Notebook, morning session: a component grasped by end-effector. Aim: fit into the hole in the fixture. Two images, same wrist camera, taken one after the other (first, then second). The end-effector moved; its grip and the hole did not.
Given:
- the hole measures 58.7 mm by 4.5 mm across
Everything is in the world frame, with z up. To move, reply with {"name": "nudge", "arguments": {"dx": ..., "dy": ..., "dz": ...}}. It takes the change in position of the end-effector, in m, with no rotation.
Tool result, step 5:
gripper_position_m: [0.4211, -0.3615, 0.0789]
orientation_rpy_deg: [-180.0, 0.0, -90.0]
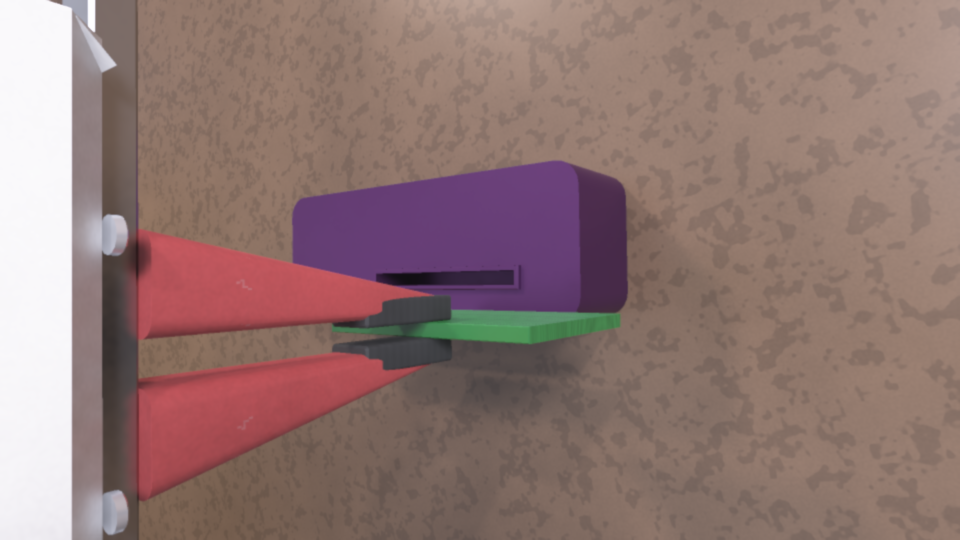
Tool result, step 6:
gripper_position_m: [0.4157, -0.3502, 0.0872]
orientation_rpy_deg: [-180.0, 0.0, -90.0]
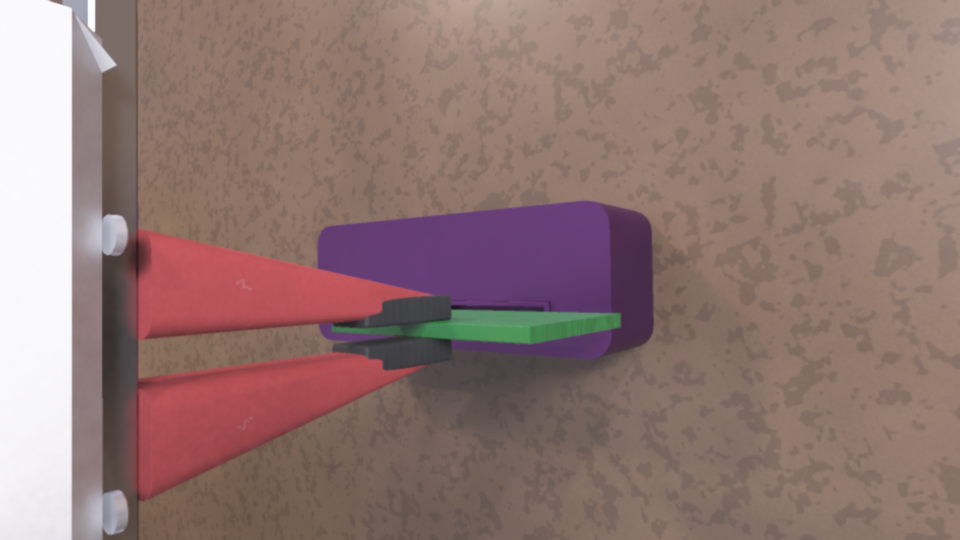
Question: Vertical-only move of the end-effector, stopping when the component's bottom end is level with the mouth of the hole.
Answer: {"name": "nudge", "arguments": {"dx": 0.0000, "dy": 0.0000, "dz": -0.0155}}
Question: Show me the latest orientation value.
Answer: [-180.0, 0.0, -90.0]
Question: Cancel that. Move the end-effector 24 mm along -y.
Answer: {"name": "nudge", "arguments": {"dx": 0.0000, "dy": -0.0240, "dz": 0.0000}}
